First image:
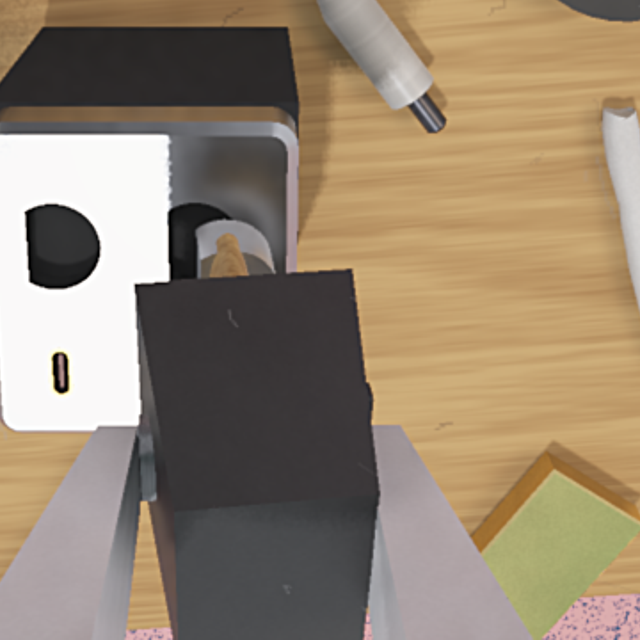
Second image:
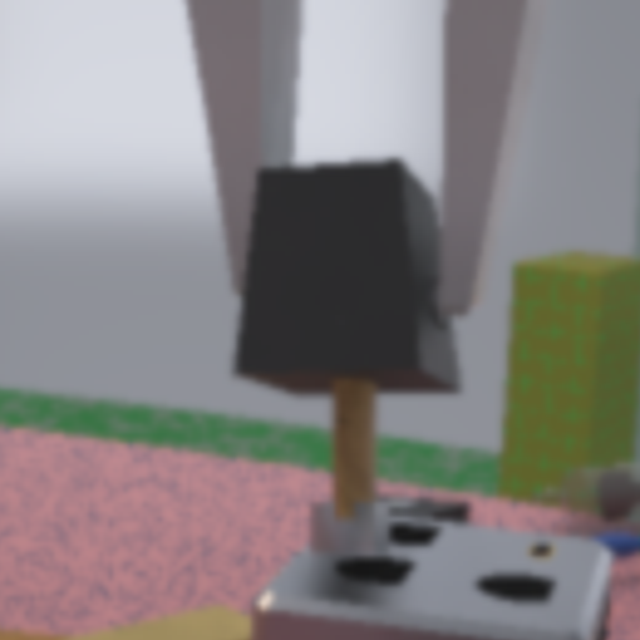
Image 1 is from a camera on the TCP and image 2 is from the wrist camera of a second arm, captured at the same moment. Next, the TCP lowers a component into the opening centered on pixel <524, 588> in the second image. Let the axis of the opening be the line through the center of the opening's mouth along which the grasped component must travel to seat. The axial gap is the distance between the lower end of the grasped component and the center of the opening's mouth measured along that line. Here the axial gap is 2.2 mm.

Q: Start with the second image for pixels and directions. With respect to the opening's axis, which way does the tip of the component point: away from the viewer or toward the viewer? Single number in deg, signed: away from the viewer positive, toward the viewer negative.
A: -15
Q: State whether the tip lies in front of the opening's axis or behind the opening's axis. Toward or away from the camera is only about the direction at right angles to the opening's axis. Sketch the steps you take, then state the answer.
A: The second image: tip at (355, 553), opening at (524, 588)
The first image: tip at (223, 255), opening at (53, 247)
Let g be the gap along the axis, d the offset away from the second image's camera, and s the offset to the right in the second image
s ≈ -29.4 mm
In the second image it looks 3.2 mm out along the axis: 0.96 g + 0.29 d + 0.02 s = 3.2
In the first image it looks -8.9 mm out along the axis: 0.44 g + 0.76 d + 0.48 s = -8.9
Solving: g = 2.3 mm, d = 5.5 mm
So: behind
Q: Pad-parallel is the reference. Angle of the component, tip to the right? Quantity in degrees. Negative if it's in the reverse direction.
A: 7
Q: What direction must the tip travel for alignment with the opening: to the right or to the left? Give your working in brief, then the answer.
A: Tip at (355, 553), opening at (524, 588)
Gap along the axis ≈ 2.2 mm
Pushed straight in, it lands at (355, 565)
Its miss has a component of 170.2 px to the left
Scale that way ≈ 5.8 px/mm
Offset = 170.2 / 5.8 = 29.3 mm
So: right
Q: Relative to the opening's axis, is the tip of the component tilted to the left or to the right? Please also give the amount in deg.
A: 4 degrees right
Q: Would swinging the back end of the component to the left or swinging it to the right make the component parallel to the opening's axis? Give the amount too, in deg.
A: 4 degrees right
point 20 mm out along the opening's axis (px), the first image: (33, 299)
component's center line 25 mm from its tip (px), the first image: (239, 357)
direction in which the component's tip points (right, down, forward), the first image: [-0.12, -0.52, 0.85]
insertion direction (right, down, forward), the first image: [0.00, -0.29, 0.96]
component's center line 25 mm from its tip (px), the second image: (354, 410)
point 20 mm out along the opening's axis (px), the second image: (534, 473)
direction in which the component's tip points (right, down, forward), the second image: [0.01, 0.99, 0.10]
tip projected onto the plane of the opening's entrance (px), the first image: (223, 250)
